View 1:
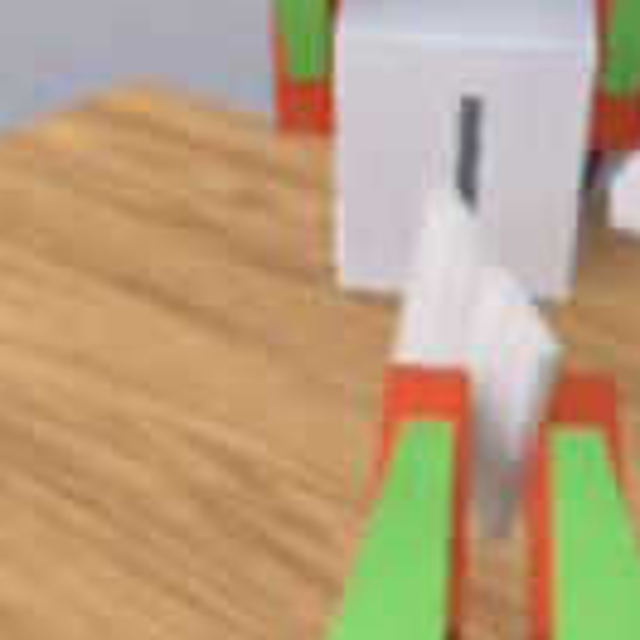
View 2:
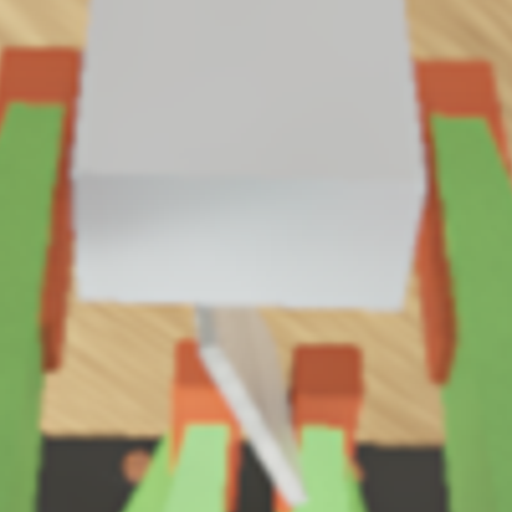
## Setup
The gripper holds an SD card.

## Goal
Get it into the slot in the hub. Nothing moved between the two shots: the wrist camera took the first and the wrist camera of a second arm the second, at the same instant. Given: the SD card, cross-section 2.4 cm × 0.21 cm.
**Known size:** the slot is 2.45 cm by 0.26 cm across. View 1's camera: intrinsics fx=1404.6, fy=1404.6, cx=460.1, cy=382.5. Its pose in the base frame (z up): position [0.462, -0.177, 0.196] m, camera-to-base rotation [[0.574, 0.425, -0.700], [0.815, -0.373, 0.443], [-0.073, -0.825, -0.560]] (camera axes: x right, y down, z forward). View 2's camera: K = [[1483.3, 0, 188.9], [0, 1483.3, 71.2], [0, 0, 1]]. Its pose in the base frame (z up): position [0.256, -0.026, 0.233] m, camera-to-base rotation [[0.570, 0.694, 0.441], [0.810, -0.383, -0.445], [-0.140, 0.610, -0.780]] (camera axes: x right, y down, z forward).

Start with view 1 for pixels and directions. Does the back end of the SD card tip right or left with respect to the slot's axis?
Right

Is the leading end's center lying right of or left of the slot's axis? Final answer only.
Left

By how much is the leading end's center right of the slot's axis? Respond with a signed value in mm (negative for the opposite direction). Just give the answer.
-5

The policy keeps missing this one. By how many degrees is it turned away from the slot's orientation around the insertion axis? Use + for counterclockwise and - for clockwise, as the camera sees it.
-9°

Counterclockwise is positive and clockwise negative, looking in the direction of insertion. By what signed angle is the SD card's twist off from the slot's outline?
-9°

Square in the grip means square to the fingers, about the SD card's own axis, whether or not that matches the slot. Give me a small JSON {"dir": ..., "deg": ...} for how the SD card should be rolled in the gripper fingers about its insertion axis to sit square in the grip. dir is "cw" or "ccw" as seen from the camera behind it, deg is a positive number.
{"dir": "ccw", "deg": 8}
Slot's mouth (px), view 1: [466, 185]
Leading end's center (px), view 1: [418, 269]
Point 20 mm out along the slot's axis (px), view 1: [462, 282]
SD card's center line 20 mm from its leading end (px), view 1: [480, 377]
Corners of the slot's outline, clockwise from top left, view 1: [460, 95], [482, 96], [472, 268], [451, 267]
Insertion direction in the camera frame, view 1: [0.03, -0.64, 0.76]
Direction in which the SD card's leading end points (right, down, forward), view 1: [-0.34, -0.61, 0.72]
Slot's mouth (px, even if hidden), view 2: [248, 154]
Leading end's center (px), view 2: [195, 264]
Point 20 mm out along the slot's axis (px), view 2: [239, 276]
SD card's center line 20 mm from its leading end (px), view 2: [252, 366]
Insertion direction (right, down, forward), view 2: [0.02, -0.72, -0.70]
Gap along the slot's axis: 18 mm
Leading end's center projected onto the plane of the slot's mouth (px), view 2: [199, 153]
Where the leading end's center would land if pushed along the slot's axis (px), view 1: [425, 183]
